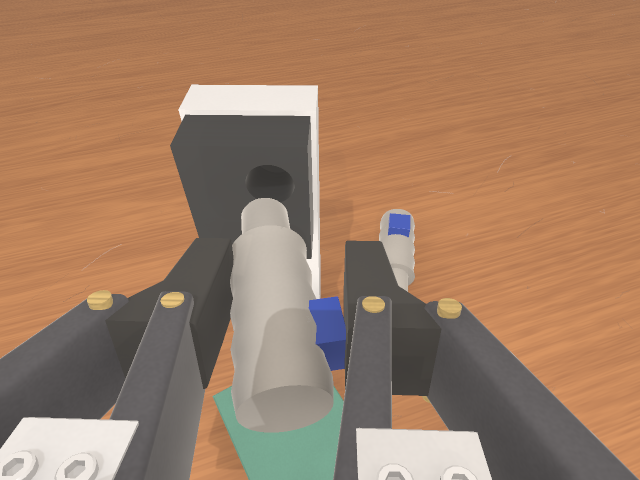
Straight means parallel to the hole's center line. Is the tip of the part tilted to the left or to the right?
The tip is tilted to the left.

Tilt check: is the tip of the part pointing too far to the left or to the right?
left

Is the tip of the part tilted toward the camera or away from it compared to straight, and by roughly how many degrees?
Away from the camera, 6.1°
